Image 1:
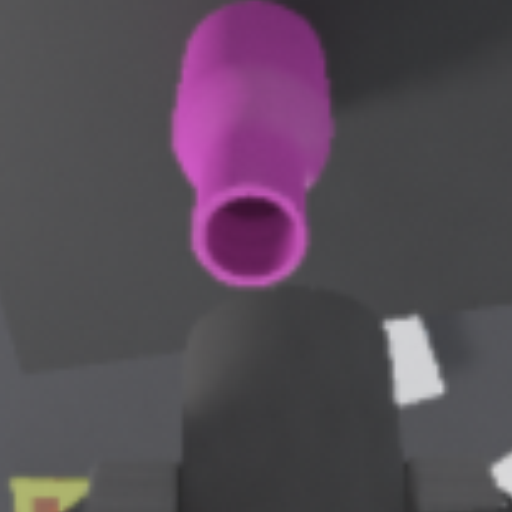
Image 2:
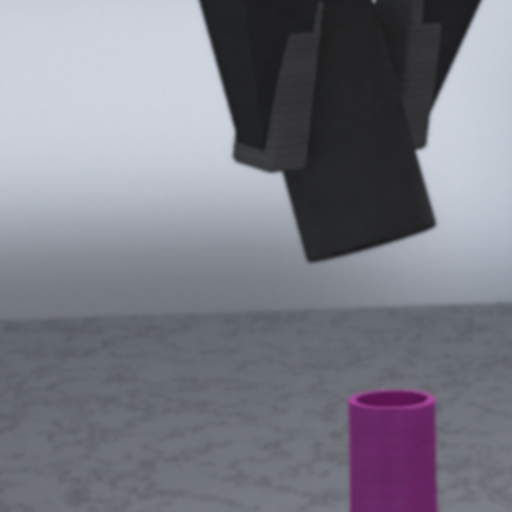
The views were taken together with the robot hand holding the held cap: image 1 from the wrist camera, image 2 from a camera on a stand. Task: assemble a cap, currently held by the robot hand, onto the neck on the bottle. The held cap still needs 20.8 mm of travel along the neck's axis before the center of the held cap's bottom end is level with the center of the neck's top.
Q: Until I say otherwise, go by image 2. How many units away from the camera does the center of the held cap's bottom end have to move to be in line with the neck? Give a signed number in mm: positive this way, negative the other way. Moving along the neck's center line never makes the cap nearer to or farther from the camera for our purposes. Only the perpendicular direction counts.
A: 2.8
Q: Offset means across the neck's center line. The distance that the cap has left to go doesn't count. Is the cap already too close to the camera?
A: Yes
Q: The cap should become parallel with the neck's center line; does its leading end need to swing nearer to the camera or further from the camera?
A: Further
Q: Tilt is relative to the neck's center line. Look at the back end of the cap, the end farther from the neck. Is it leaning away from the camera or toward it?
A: Away
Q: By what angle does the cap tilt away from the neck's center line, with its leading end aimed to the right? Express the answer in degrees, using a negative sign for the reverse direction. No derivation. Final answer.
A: 15
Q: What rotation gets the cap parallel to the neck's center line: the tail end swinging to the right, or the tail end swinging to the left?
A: Right
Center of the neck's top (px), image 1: [250, 237]
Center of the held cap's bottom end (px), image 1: [288, 350]
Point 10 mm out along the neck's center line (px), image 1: [249, 288]
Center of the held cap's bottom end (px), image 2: [372, 244]
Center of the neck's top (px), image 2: [391, 398]
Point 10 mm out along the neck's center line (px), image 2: [390, 323]
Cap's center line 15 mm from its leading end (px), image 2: [341, 133]
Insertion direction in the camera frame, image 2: [0.02, 1.00, 0.07]
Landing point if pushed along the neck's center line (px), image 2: [375, 404]
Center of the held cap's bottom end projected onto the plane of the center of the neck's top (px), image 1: [285, 236]
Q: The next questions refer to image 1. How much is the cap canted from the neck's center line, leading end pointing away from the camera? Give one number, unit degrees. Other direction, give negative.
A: -19
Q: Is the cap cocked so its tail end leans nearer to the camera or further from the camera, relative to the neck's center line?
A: Further
